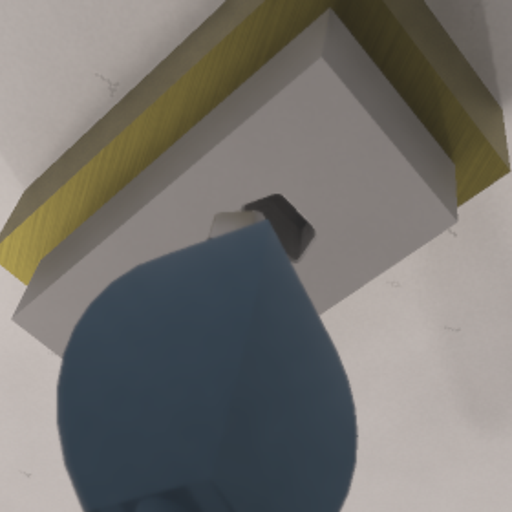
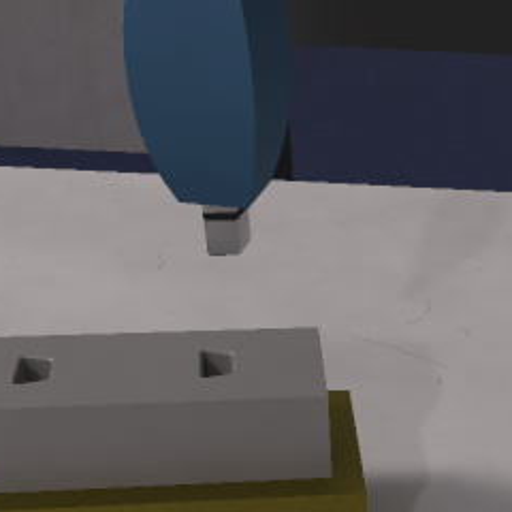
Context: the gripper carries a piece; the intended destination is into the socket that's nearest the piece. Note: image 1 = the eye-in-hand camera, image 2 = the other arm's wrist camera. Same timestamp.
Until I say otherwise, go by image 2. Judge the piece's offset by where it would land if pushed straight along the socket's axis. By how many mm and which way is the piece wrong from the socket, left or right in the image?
5 mm right

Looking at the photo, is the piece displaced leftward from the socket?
No

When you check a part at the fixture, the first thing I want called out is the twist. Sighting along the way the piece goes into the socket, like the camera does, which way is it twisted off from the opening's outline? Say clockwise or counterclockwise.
clockwise

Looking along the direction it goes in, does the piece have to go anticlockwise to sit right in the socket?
Yes

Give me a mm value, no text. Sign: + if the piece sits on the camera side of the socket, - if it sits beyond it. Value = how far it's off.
-7

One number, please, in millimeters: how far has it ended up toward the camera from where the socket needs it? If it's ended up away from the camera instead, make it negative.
-7 mm

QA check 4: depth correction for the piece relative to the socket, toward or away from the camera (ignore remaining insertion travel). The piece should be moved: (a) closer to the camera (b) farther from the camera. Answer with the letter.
a
